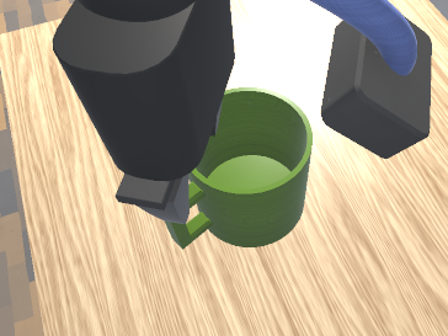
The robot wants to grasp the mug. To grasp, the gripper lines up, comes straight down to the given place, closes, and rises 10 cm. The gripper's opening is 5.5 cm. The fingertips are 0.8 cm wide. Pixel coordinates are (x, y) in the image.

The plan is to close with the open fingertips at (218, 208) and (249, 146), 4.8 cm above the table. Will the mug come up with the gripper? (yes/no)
no
